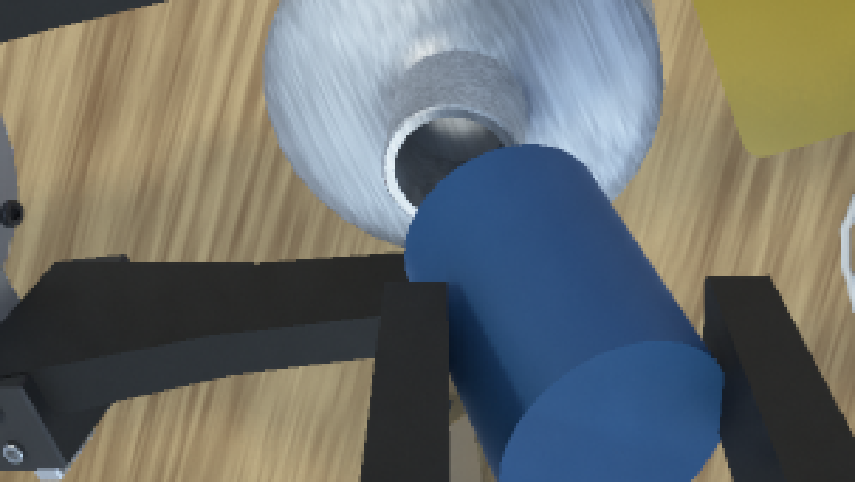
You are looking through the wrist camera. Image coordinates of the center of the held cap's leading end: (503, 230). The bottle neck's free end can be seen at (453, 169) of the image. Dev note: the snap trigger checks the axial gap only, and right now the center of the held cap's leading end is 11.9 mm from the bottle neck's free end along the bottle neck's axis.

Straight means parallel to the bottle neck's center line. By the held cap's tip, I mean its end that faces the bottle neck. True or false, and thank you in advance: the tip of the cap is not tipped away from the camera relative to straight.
True
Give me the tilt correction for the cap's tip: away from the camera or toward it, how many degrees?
Away from the camera, 5°
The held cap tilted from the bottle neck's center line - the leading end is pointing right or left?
left
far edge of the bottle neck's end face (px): (448, 231)
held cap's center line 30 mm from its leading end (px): (611, 429)
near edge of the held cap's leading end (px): (514, 143)
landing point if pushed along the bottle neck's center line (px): (505, 173)
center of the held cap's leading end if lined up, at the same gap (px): (447, 226)
